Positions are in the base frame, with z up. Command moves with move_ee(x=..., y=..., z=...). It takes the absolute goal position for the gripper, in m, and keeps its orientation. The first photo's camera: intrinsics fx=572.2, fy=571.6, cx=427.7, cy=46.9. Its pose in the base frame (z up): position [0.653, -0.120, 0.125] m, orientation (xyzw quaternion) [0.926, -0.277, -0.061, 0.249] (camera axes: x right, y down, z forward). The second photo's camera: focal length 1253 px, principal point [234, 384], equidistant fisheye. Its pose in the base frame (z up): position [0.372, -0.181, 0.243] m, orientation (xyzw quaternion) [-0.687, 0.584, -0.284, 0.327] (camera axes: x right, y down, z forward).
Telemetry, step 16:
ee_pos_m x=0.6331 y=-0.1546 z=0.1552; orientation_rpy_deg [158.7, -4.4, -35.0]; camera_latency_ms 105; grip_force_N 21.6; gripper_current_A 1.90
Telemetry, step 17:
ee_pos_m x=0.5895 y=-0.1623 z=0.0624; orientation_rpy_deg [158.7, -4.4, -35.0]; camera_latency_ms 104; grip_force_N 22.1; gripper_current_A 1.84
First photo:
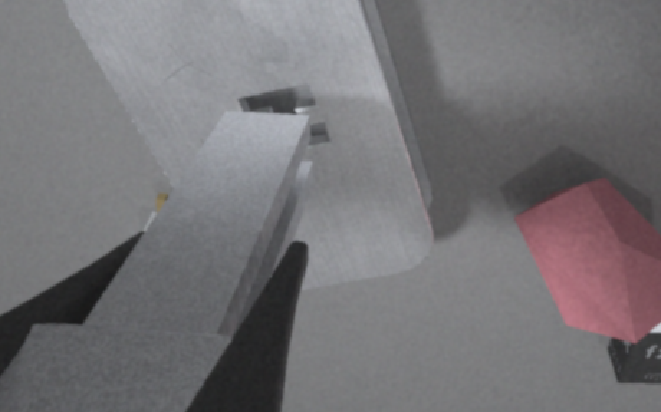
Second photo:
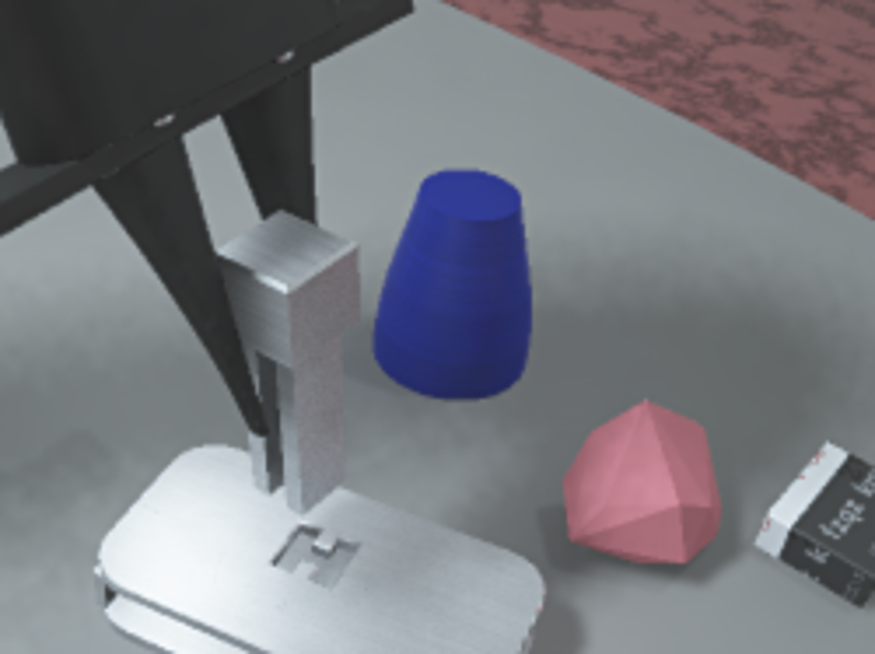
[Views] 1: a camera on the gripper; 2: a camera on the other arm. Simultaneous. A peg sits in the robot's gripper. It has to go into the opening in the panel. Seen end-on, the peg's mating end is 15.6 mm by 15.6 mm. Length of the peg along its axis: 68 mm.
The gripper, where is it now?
x=0.5895 y=-0.1623 z=0.0624

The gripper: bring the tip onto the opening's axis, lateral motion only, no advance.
move_ee(x=0.5840, y=-0.1676, z=0.0624)

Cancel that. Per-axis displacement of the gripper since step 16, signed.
x=-0.0436 y=-0.0077 z=-0.0928
